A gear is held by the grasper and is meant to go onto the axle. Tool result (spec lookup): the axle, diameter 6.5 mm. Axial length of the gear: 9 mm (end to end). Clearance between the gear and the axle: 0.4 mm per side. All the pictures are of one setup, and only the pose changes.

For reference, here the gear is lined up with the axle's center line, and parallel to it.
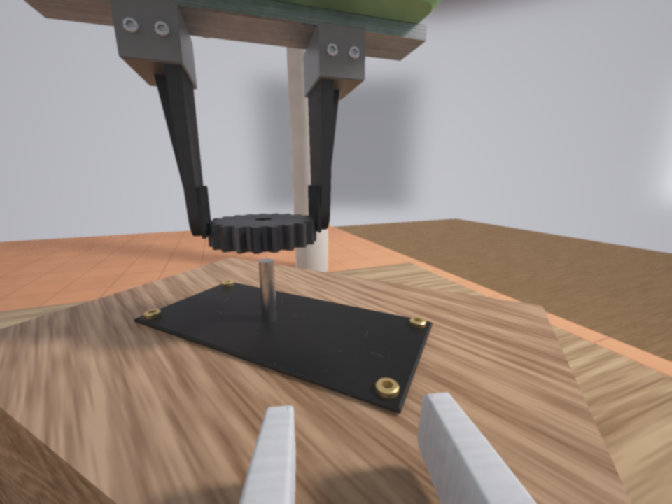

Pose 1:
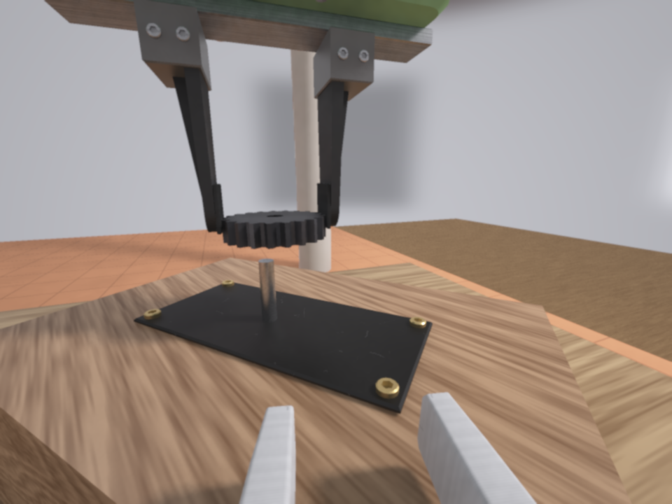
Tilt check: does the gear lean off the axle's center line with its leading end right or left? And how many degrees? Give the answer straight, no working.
Right, 1°
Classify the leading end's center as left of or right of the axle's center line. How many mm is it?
Right, 4.8 mm
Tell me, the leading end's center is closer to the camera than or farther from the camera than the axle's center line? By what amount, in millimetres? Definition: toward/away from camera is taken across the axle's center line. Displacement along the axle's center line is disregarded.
Farther, 3.9 mm
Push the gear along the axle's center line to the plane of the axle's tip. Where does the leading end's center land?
[277, 257]

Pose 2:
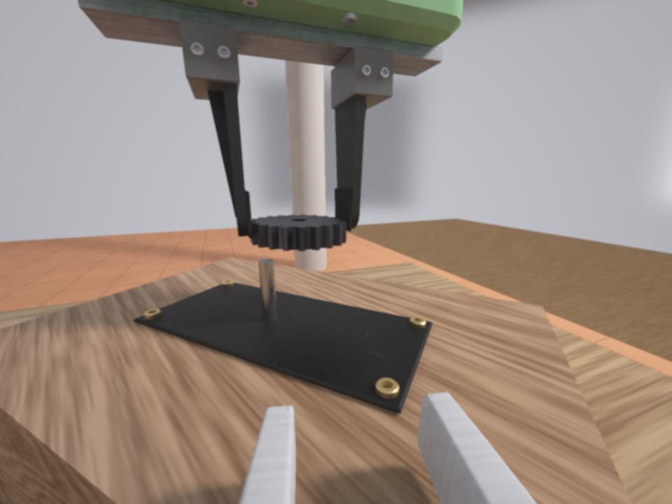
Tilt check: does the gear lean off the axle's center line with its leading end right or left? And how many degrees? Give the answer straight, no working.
Left, 1°
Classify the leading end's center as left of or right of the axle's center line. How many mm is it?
Right, 15.0 mm
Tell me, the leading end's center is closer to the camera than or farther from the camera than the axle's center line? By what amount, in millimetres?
Farther, 9.4 mm
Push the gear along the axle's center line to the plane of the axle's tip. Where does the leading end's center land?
[300, 253]

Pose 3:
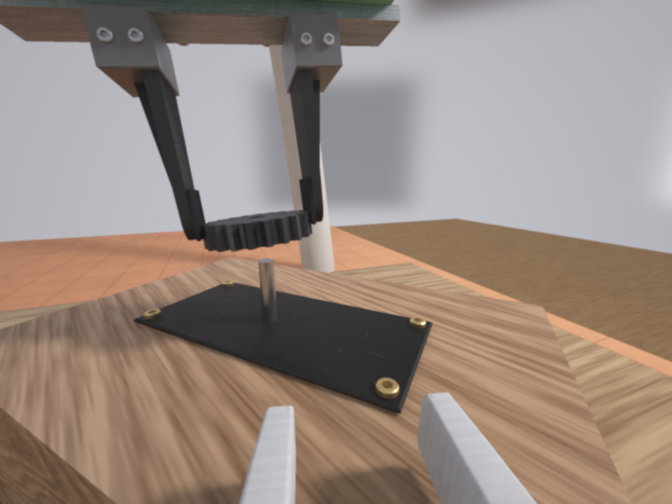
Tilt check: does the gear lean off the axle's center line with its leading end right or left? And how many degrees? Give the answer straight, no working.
Right, 6°
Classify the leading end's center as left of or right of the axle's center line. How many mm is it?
Left, 1.6 mm
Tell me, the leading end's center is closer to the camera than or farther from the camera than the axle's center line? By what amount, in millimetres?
Closer, 0.1 mm
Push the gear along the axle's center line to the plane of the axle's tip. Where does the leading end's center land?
[262, 260]

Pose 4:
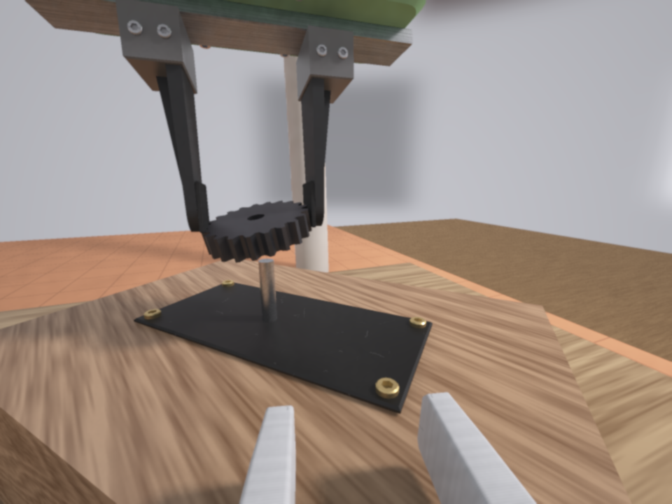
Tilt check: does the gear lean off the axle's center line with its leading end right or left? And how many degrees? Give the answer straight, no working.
Right, 11°
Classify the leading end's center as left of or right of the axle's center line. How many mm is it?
Left, 1.2 mm
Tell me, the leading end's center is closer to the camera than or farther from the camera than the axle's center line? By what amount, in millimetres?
Farther, 2.1 mm
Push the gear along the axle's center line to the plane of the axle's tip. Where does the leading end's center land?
[263, 259]

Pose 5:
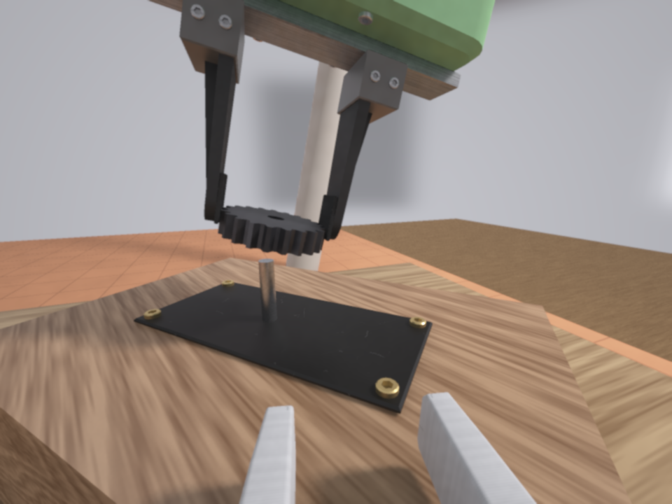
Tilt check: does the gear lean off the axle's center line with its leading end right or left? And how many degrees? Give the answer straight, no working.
Left, 13°
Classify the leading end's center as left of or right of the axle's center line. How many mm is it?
Right, 3.0 mm
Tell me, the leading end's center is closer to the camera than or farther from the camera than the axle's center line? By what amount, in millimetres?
Farther, 1.2 mm
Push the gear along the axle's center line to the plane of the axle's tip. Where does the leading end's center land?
[273, 259]

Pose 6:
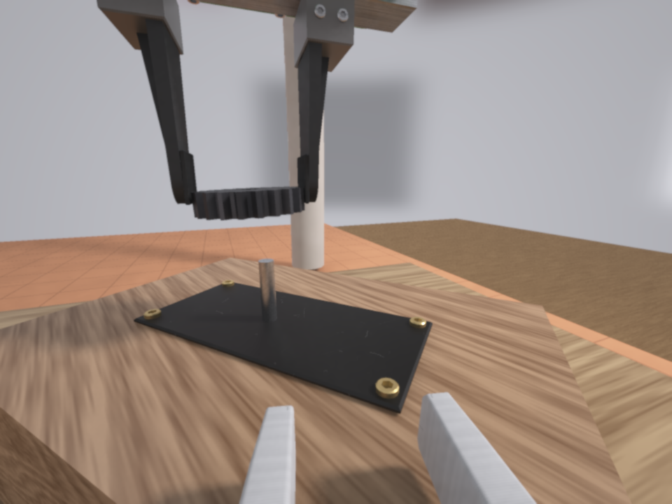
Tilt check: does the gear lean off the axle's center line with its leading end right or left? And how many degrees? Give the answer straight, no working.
Right, 2°
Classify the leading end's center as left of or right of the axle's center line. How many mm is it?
Left, 4.3 mm
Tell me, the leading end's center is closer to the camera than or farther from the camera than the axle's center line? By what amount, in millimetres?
Farther, 1.8 mm
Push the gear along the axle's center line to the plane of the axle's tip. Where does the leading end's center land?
[255, 260]

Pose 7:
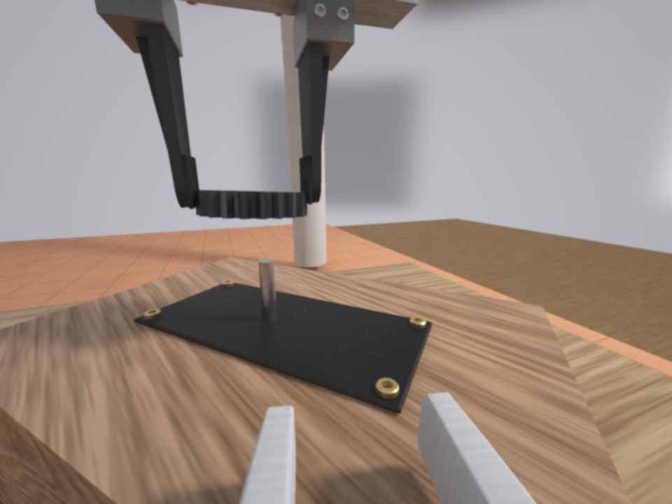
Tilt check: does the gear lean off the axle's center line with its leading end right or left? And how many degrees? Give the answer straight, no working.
Left, 2°
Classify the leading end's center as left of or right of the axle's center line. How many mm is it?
Left, 3.5 mm
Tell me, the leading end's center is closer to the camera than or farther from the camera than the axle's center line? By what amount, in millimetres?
Farther, 1.1 mm
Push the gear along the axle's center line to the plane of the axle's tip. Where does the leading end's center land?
[257, 260]
